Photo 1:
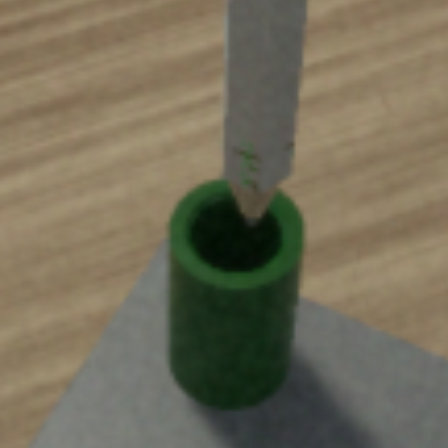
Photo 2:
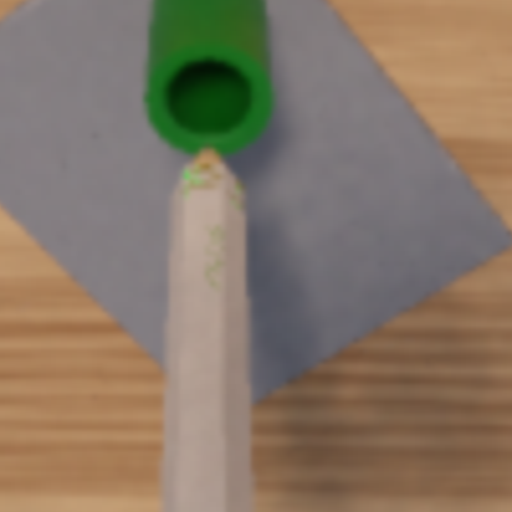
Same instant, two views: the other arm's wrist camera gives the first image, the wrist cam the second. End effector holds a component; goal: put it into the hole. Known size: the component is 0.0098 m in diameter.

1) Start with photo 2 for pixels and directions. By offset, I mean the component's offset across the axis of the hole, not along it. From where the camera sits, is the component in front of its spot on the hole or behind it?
behind
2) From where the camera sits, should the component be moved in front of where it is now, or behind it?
in front
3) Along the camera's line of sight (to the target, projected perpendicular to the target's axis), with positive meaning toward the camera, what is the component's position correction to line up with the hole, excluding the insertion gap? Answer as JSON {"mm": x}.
{"mm": 4.2}
